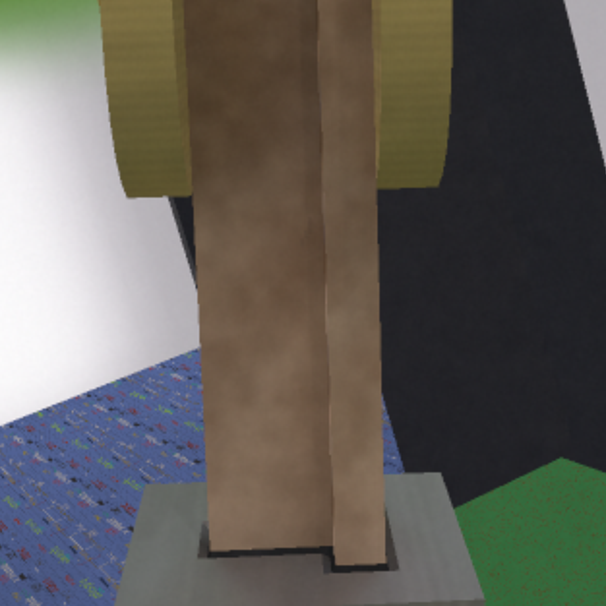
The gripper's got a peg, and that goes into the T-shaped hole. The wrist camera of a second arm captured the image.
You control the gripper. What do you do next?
It's lined up and straight, so guide it straight in.
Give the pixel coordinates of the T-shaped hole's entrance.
(295, 535)
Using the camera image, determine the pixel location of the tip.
(295, 533)
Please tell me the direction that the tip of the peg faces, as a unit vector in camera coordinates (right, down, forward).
[0.03, 0.98, 0.18]
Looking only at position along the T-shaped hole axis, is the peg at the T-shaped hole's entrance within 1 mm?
yes
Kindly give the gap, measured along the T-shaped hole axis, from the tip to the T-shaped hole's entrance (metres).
0.0001
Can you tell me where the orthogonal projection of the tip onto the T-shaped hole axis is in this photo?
(295, 533)
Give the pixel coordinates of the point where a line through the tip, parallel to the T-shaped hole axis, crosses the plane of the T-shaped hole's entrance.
(295, 535)
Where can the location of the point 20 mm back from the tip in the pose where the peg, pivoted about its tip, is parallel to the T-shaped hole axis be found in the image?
(283, 217)
